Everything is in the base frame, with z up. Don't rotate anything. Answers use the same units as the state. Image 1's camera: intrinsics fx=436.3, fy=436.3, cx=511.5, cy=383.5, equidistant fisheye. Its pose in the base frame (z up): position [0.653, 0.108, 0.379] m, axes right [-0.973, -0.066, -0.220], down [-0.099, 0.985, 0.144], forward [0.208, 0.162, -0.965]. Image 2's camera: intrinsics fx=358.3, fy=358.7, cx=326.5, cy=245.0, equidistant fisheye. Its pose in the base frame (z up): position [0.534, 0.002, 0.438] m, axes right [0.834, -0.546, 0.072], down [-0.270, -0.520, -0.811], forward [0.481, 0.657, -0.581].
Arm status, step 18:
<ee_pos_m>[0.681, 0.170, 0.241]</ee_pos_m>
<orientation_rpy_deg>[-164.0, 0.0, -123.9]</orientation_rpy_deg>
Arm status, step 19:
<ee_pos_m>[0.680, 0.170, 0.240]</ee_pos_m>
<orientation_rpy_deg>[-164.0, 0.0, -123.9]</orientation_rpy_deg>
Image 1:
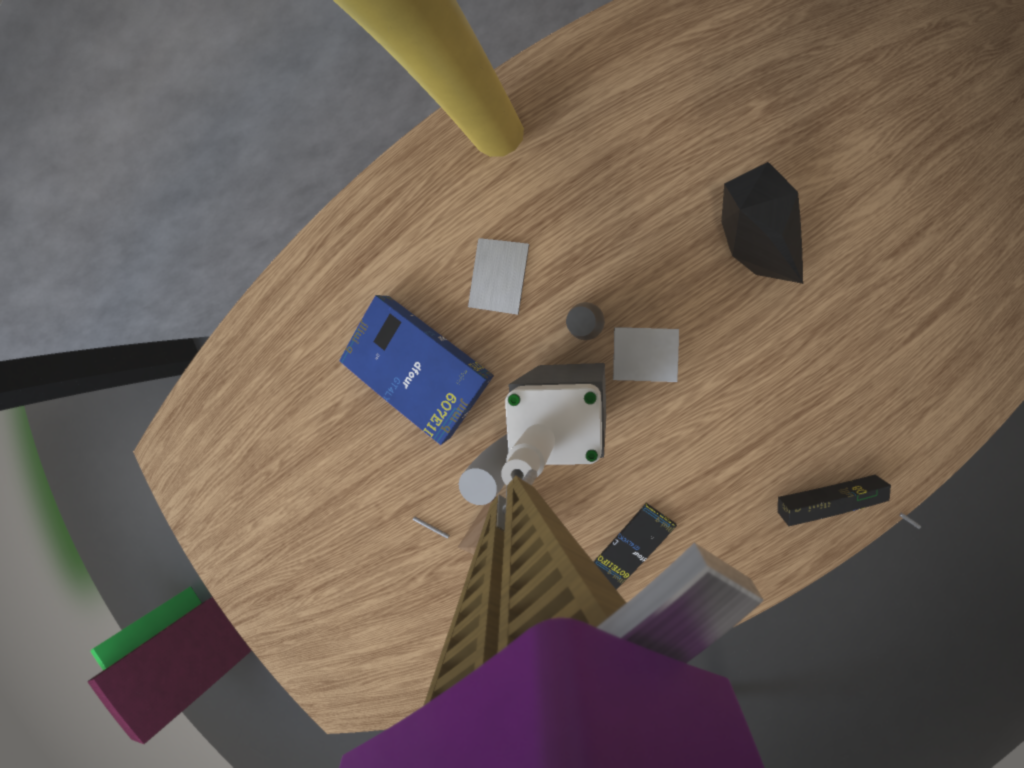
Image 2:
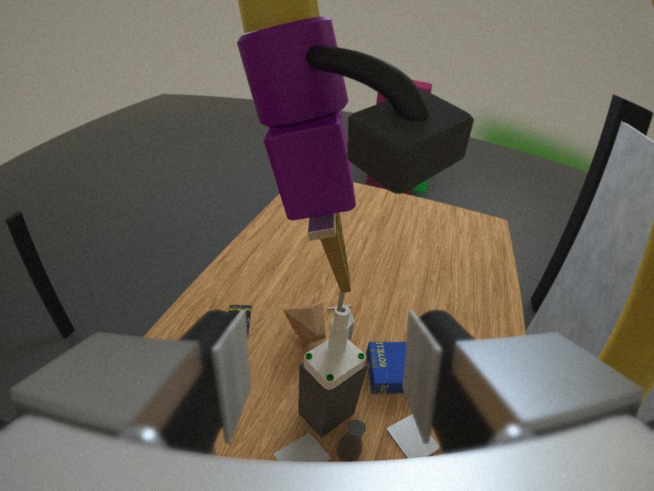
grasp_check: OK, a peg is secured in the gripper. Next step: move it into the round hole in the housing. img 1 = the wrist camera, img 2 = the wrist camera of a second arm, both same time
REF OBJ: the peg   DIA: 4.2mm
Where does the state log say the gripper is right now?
[0.680, 0.170, 0.240]
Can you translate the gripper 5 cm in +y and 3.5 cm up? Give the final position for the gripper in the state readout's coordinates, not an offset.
[0.680, 0.220, 0.275]
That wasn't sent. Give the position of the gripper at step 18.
[0.681, 0.170, 0.241]
